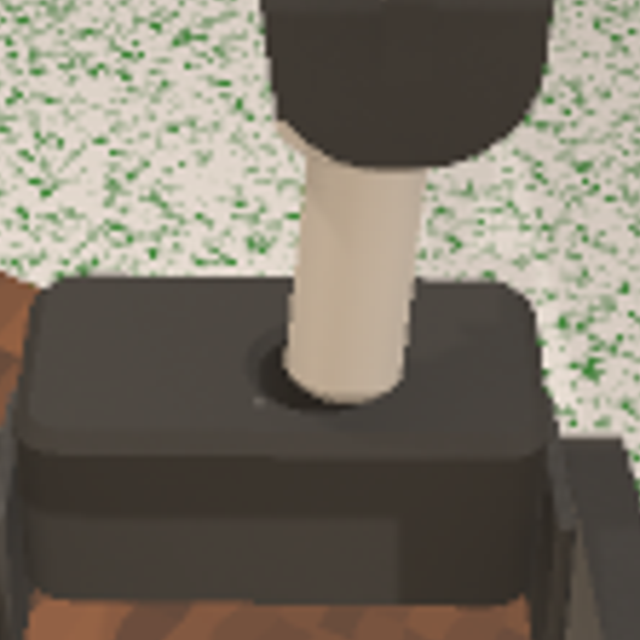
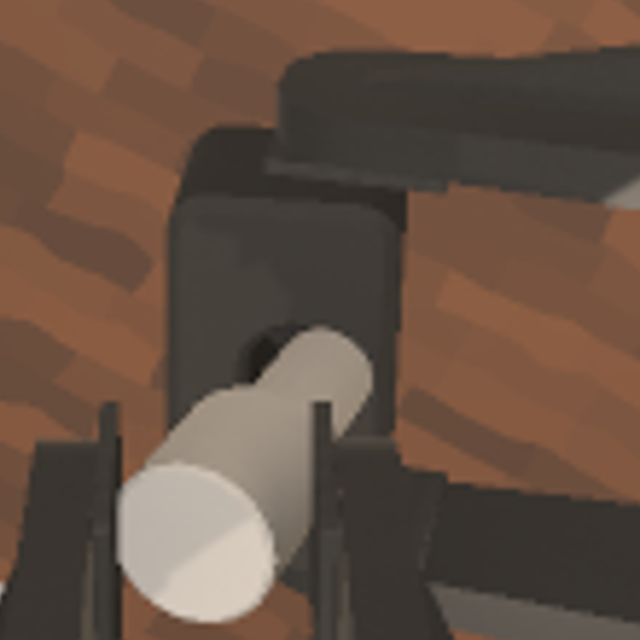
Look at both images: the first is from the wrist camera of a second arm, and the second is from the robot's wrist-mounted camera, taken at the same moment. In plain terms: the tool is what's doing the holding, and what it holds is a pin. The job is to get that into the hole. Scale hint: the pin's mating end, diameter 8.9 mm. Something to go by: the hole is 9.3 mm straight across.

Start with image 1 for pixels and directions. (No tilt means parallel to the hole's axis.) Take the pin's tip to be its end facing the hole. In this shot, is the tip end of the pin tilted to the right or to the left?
It's tilted to the left.
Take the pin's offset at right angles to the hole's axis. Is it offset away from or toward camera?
Toward
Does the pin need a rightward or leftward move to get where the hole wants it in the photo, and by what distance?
Leftward, 1.9 mm
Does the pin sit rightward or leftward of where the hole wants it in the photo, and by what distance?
Rightward, 1.9 mm
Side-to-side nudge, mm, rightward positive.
-1.9 mm
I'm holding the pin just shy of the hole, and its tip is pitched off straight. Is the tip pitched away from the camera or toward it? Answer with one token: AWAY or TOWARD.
TOWARD
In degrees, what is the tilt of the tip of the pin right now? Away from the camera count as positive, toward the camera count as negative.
-14°
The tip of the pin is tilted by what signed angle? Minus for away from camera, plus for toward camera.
+14°
